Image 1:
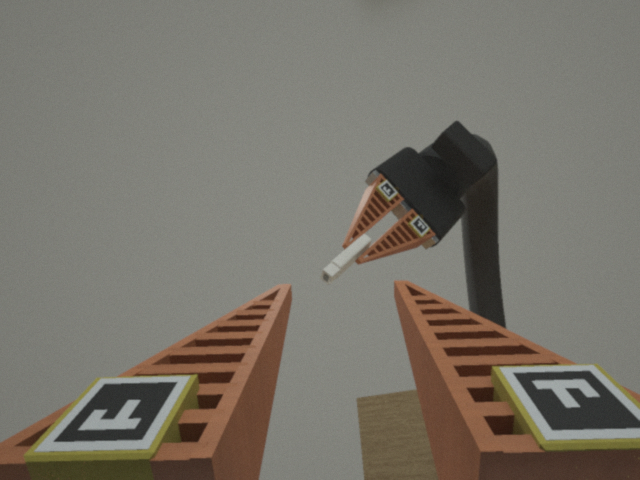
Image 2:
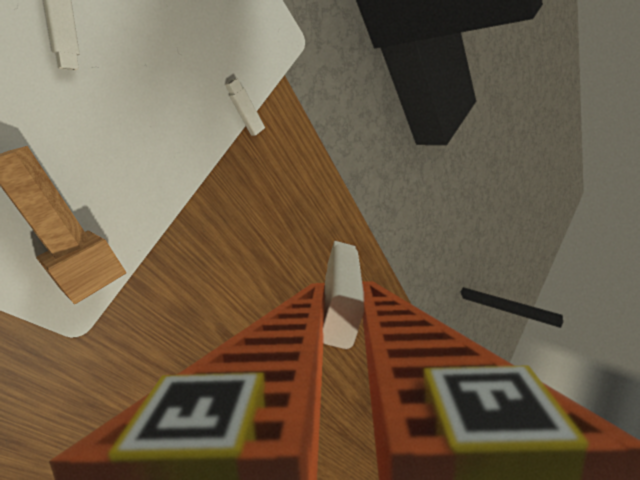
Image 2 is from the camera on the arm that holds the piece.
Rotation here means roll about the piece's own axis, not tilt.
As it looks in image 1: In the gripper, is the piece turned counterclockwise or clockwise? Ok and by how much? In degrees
18 degrees counterclockwise
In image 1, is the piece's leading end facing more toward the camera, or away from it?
toward
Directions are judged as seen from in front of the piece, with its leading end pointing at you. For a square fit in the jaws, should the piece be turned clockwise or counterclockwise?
clockwise
